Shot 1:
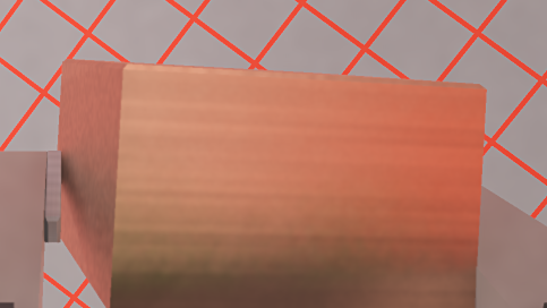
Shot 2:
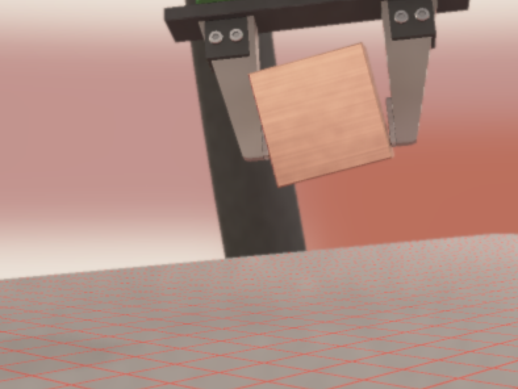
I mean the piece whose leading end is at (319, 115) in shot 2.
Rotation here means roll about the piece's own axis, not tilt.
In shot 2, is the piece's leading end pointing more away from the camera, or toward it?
toward

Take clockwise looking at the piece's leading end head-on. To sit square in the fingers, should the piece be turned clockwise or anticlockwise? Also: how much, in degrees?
9 degrees clockwise
